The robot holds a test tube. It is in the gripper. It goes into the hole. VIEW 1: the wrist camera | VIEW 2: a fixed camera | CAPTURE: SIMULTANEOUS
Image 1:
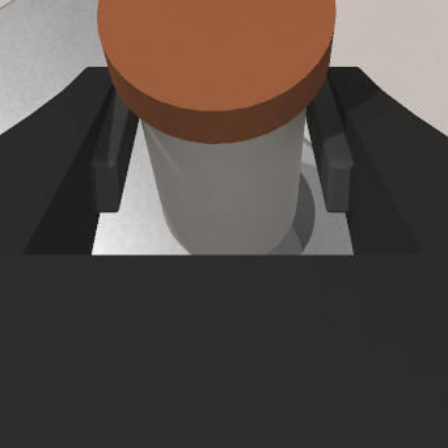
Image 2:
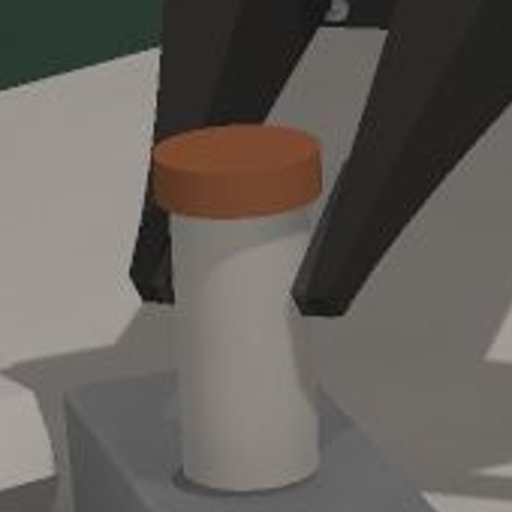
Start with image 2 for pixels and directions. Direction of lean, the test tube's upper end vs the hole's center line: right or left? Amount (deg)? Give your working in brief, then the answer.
Tip at (251, 472)
30 mm back along its center line: (242, 271)
If it were straight, that would be at (234, 271)
The difference has a component of 7.2 px right
At about 7.11 px/mm, that's 7.2 / 7.11 = 1.0 mm
Its upper end leans asin(1.0 / 30) = 2° that way, so its tip points left
Answer: 2° right

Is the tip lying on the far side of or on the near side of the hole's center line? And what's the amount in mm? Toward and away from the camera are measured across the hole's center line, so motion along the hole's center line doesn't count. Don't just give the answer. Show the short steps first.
Image 2: tip at (251, 472), hole at (241, 472)
Image 1: tip at (229, 199), hole at (245, 208)
Let g be the gap along the axis, d the offset away from image 2's camera, and s the offset to the right in image 2
s ≈ 1.5 mm
In image 2 it looks 0.0 mm out along the axis: 0.94 g + 0.34 d = 0.0
In image 1 it looks 1.1 mm out along the axis: 0.38 g - 0.77 d - 0.52 s = 1.1
Solving: g = 0.7 mm, d = -2.1 mm
Answer: 2.1 mm to the near side

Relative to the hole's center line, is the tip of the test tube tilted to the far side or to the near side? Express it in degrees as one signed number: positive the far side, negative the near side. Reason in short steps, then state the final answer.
Tip at (251, 472)
30 mm back along its center line: (242, 271)
If it were straight, that would be at (234, 271)
The difference has a component of 1.0 px to the near side
At about 2.11 px/mm, that's 1.0 / 2.11 = 0.5 mm
Its upper end leans asin(0.5 / 30) = 1° that way, so its tip points to the far side
Answer: 1

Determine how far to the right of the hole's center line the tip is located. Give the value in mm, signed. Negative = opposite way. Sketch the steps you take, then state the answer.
Tip at (251, 472), hole at (241, 472)
Gap along the axis ≈ 0.7 mm
Pushed straight in, it lands at (251, 477)
Its miss has a component of 10.5 px right
Scale that way ≈ 6.92 px/mm
Offset = 10.5 / 6.92 = 1.5 mm
Answer: 1.5
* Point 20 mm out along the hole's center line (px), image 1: (249, 145)
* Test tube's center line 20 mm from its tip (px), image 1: (225, 135)
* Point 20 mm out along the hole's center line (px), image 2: (229, 340)
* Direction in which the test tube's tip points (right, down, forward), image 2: [0.06, 0.88, 0.47]
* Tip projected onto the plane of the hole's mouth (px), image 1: (229, 201)

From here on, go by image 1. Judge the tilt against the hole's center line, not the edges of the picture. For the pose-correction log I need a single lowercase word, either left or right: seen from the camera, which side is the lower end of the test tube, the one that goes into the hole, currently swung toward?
right
